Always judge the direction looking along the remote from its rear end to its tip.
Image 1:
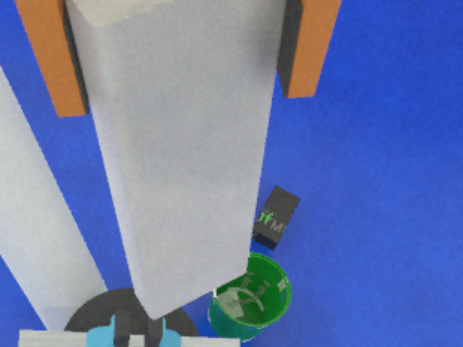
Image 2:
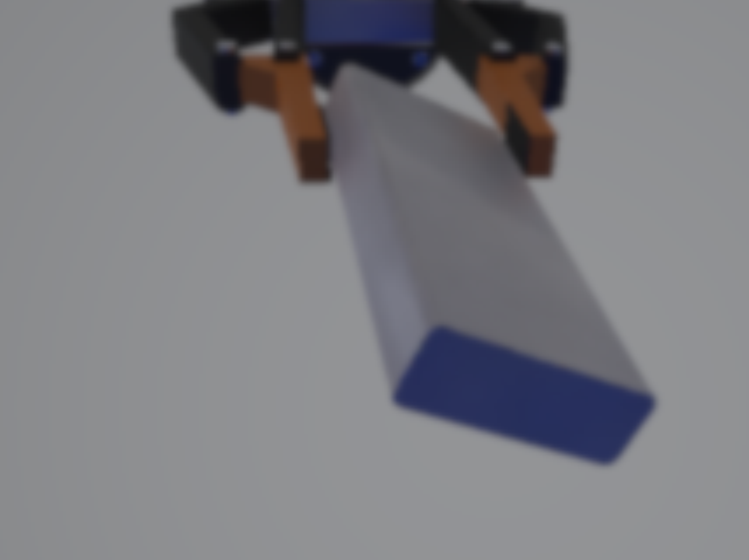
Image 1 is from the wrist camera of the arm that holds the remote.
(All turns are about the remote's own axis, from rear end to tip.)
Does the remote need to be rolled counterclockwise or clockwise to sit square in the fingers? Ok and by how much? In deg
24 degrees clockwise

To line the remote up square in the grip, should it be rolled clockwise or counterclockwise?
Clockwise

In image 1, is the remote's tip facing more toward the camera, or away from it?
Away
